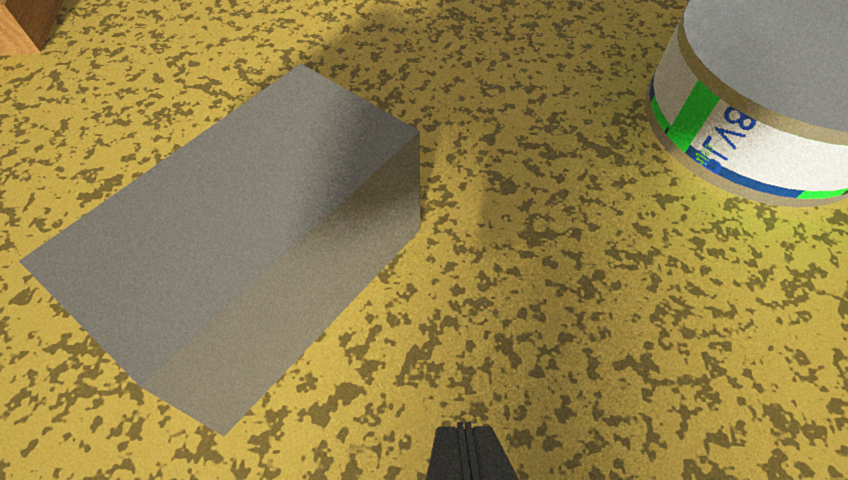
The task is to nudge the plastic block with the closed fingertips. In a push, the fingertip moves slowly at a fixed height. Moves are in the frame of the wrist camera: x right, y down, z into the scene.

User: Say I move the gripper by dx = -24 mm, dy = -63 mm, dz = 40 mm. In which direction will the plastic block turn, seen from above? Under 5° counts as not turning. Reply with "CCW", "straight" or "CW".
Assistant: CCW

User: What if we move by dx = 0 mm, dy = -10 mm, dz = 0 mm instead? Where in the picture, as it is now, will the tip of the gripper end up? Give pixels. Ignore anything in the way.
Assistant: [462, 406]
